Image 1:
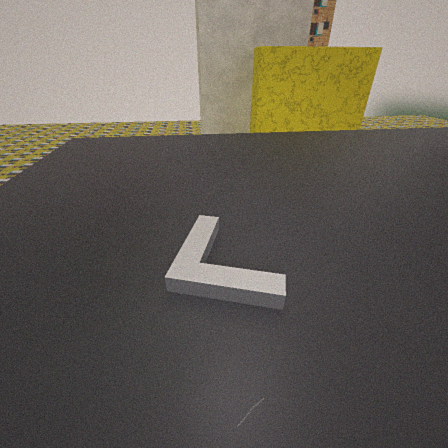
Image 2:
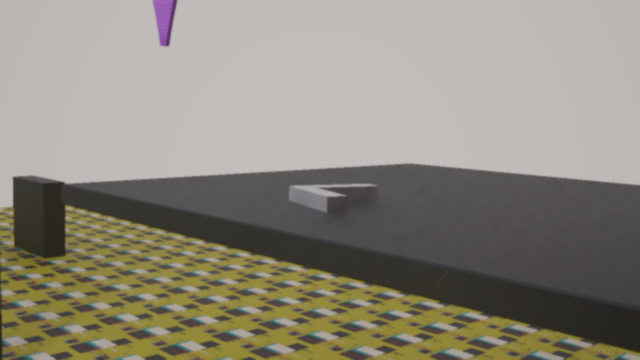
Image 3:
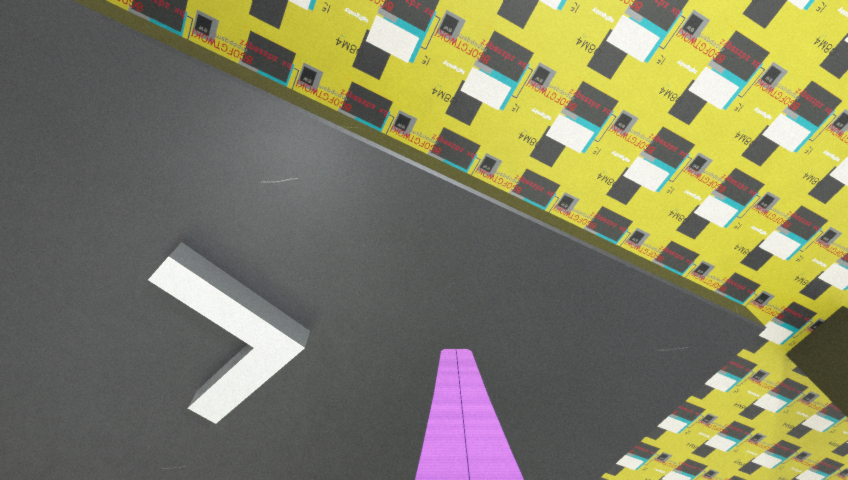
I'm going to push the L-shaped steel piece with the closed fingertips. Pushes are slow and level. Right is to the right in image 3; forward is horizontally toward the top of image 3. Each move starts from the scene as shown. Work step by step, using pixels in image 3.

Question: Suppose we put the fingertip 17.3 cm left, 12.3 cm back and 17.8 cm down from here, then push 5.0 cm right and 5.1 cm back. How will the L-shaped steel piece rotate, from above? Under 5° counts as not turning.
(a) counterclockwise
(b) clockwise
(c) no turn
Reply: Center of mass: (236, 341)
Path: (194, 308) to (274, 359)
The line of the push goes through the center of mass.
That leaves almost no lever to turn it.
Answer: c

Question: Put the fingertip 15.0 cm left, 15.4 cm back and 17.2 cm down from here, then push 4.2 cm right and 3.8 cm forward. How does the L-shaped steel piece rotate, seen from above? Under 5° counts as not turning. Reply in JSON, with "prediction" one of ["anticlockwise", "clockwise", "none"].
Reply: Center of mass: (236, 341)
Path: (232, 347) to (280, 306)
Looking along the push, its line passes 0.1 cm right of the center of mass.
That leaves almost no lever to turn it.
Answer: {"prediction": "none"}
